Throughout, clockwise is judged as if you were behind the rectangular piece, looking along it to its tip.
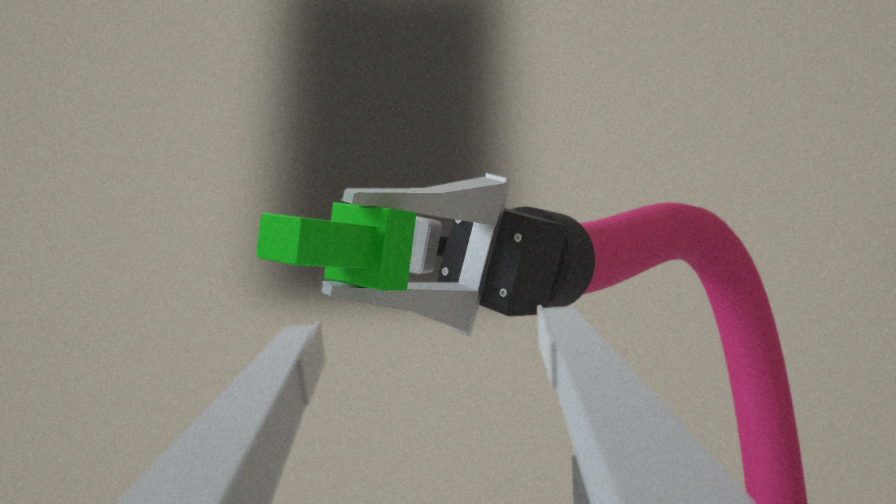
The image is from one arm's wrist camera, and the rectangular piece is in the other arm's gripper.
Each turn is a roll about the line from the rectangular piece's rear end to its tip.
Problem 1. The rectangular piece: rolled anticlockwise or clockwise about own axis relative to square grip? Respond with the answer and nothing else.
Clockwise

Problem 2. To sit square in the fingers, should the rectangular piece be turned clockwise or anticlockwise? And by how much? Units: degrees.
9° anticlockwise
